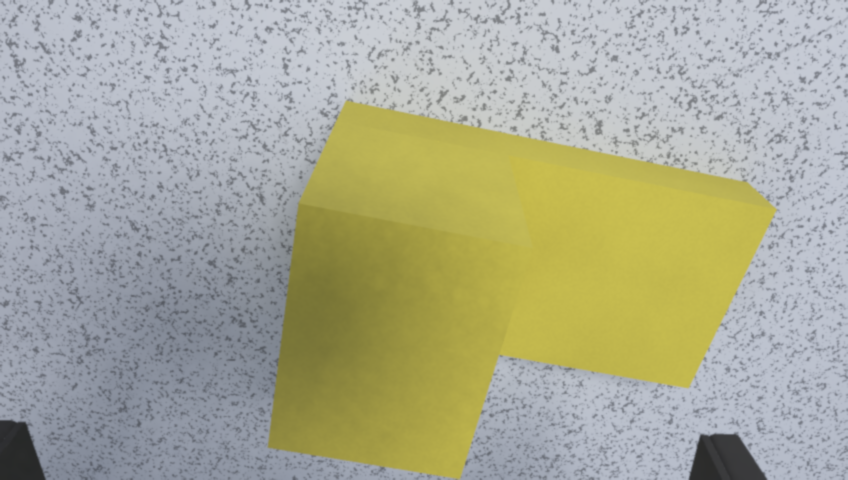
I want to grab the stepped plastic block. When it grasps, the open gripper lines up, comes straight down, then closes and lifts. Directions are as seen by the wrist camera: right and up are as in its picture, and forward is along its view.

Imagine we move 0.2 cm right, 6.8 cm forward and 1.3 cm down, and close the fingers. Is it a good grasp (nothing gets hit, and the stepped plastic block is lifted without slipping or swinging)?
No.

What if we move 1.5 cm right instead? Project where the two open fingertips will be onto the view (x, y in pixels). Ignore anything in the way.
(135, 456) and (787, 469)

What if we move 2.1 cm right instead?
(175, 456) and (828, 469)
